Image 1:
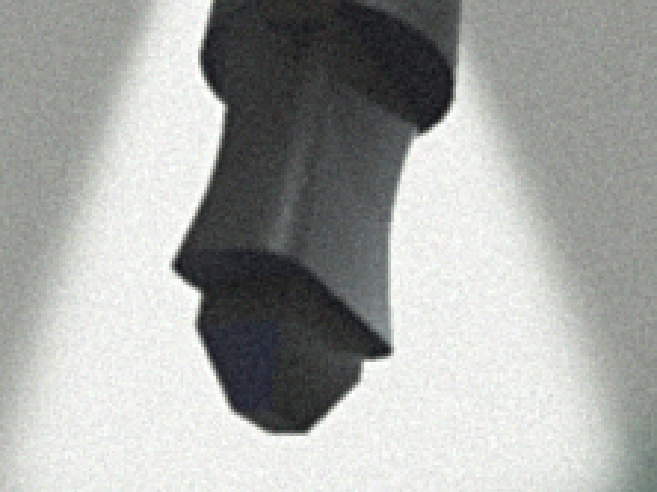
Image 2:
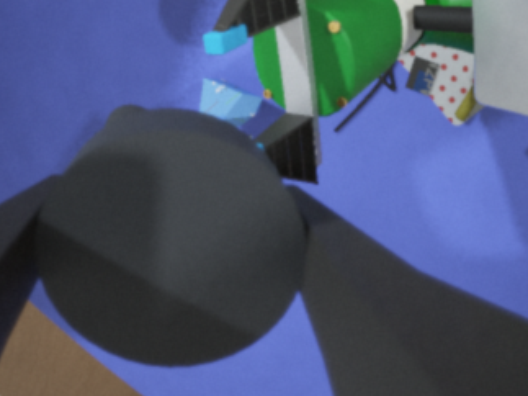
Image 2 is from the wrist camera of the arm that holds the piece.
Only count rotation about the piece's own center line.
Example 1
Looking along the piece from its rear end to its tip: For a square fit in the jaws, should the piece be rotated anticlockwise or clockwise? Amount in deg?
18 degrees anticlockwise
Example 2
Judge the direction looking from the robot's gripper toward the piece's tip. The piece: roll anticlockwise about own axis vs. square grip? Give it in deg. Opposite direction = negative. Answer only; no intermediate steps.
-18
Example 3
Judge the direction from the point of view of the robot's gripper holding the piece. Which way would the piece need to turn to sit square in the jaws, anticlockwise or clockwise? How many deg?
18 degrees anticlockwise
